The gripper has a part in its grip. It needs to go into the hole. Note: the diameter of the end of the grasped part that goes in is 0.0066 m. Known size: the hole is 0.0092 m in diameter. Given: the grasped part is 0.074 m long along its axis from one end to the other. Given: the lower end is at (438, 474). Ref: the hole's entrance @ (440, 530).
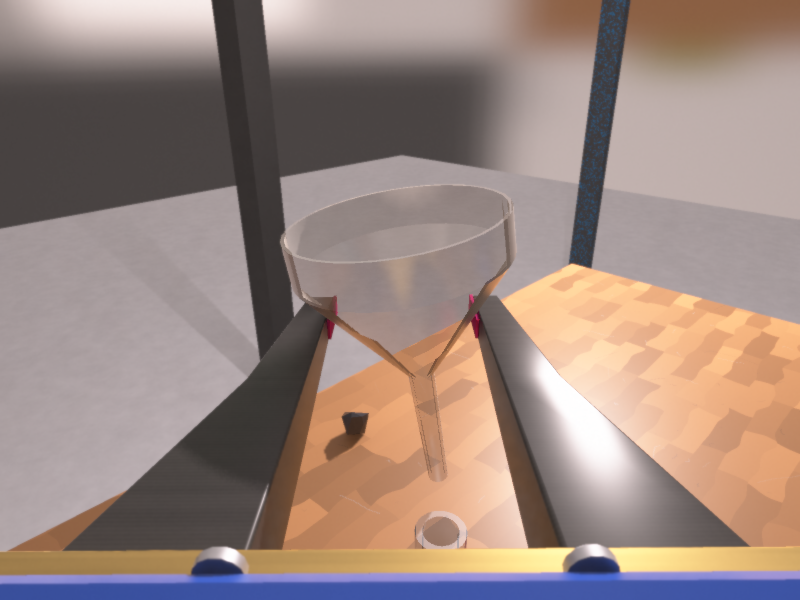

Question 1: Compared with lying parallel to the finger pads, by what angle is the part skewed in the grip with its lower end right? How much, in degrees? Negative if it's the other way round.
8
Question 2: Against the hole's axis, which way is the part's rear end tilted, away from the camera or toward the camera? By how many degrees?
toward, 2°
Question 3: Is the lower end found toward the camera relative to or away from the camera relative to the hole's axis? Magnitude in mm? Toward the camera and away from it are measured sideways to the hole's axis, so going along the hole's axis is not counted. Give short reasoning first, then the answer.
Lower end at (438, 474), hole at (440, 530)
Gap along the axis ≈ 2.5 mm
Pushed straight in, it lands at (438, 481)
Its miss has a component of 48.7 px away from the camera
Scale that way ≈ 2.89 px/mm
Offset = 48.7 / 2.89 = 16.9 mm
Final answer: away, 16.9 mm
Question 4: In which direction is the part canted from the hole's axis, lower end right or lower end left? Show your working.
Lower end at (438, 474)
50 mm back along its center line: (411, 314)
If it were straight, that would be at (442, 310)
The difference has a component of 30.5 px left
At about 4.25 px/mm, that's 30.5 / 4.25 = 7.2 mm
Its rear end leans asin(7.2 / 50) = 8° that way, so its lower end points right
Final answer: right
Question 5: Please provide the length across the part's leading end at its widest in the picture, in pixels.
19 px
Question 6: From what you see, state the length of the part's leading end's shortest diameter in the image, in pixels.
14 px
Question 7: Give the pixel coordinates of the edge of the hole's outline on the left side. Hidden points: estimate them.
(422, 529)
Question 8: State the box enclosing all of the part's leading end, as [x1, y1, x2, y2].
[428, 468, 447, 481]
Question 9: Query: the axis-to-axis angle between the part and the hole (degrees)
8°
